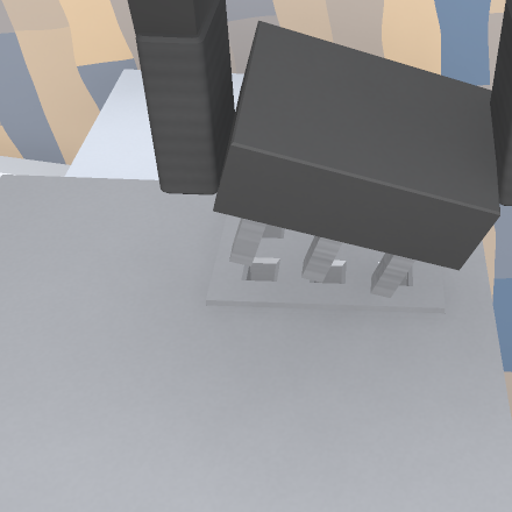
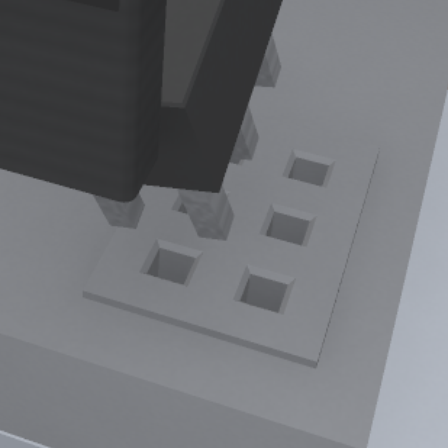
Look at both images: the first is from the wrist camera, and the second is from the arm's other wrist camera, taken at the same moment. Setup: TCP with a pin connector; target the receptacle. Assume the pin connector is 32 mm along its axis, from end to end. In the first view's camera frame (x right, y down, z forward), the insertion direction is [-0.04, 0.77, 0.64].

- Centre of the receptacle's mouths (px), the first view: (330, 249)
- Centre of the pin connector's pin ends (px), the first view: (316, 242)
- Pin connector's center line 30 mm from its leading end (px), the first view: (371, 123)
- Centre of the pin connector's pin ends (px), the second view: (198, 143)
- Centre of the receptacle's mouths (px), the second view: (244, 212)
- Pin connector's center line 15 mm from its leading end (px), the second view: (168, 68)
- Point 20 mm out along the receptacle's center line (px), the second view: (260, 91)
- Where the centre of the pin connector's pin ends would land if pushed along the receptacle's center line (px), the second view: (194, 188)
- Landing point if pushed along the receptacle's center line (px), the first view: (316, 276)
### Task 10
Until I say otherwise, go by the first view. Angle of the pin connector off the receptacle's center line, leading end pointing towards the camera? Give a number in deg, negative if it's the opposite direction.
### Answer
-15
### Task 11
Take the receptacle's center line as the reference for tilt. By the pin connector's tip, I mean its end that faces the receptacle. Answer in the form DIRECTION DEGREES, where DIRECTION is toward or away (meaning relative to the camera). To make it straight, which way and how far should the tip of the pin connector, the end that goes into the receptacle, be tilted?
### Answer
toward 15
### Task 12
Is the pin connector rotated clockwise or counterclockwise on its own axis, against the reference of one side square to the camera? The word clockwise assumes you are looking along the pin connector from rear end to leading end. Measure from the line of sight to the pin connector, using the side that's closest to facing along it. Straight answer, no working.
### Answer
Counterclockwise
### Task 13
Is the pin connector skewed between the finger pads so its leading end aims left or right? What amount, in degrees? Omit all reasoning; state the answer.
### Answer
Left, 16 deg
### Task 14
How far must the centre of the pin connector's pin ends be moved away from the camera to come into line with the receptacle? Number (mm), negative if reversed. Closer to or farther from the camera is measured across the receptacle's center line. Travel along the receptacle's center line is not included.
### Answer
7
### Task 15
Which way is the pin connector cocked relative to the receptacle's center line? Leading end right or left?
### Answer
Left
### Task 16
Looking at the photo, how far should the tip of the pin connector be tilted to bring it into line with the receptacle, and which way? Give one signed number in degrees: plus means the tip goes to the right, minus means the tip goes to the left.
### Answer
16°
